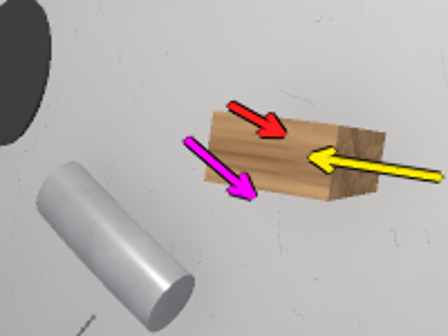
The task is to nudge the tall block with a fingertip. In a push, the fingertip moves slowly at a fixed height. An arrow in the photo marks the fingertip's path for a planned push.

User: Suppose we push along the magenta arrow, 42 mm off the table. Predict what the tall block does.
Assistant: It slides, and turns counterclockwise by about 25° (seen from above).
